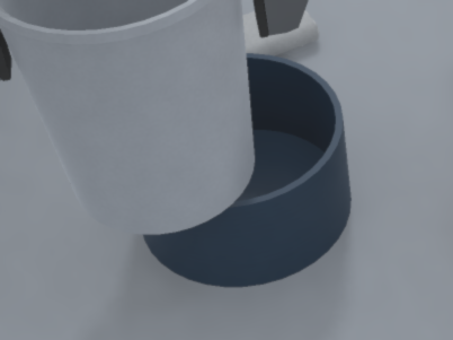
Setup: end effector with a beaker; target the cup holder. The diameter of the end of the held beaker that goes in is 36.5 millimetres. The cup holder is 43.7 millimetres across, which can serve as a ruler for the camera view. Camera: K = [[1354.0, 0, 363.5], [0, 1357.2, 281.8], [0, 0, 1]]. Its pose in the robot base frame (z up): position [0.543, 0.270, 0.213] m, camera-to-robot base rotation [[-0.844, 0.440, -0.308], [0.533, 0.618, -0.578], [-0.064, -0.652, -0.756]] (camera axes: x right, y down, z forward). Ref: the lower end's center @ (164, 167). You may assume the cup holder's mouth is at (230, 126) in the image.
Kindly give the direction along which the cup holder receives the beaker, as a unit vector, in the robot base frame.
[0.00, 0.00, -1.00]
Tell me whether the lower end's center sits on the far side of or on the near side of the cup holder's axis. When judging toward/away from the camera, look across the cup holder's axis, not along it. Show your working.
Lower end at (164, 167), cup holder at (230, 126)
Gap along the axis ≈ 1.7 mm
Pushed straight in, it lands at (165, 172)
Its miss has a component of 32.5 px to the near side
Scale that way ≈ 3.34 px/mm
Offset = 32.5 / 3.34 = 9.7 mm
So: Near side
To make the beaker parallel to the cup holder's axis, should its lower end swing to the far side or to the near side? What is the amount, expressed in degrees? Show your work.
Lower end at (164, 167)
30 mm back along its center line: (134, 50)
If it were straight, that would be at (135, 49)
The difference has a component of 0.5 px to the near side
At about 3.43 px/mm, that's 0.5 / 3.43 = 0.1 mm
Its rear end leans asin(0.1 / 30) = 0° that way
So: 0°
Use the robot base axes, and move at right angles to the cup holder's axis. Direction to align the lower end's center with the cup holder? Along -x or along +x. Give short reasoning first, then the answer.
Move right ≈ 14.9 mm, along [-0.94, 0.33, 0.00]
Move to the far side ≈ 9.7 mm, along [-0.33, -0.94, 0.00]
x: 14.9 × -0.94 + 9.7 × -0.33 = -17.2 mm
So: -x
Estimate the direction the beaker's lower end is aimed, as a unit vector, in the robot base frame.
[-0.01, 0.00, -1.00]
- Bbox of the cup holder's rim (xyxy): [126, 57, 335, 202]
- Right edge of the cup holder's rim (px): (333, 105)
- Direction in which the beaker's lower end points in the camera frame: [0.07, 0.65, 0.76]
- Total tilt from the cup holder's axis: 1°
